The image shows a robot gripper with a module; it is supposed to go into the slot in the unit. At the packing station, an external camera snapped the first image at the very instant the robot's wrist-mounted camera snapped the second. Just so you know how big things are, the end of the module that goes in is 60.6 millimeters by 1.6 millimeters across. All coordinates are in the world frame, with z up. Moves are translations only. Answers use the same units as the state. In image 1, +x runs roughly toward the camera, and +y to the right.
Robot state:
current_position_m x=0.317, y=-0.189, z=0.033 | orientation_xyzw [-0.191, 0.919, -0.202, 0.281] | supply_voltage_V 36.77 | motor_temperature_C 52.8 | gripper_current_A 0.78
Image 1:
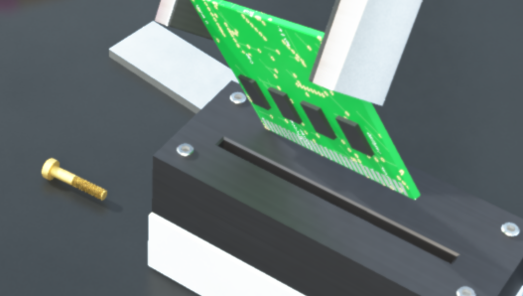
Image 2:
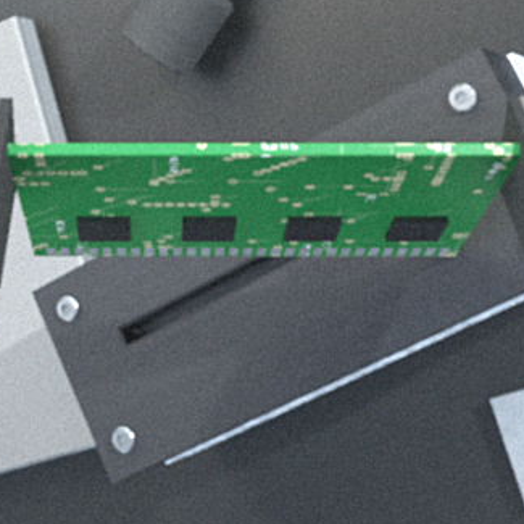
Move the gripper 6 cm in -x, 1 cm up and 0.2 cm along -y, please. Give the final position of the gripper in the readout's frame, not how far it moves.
x=0.257, y=-0.191, z=0.043
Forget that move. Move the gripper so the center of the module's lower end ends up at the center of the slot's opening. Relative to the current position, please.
x=-0.001, y=0.001, z=-0.014
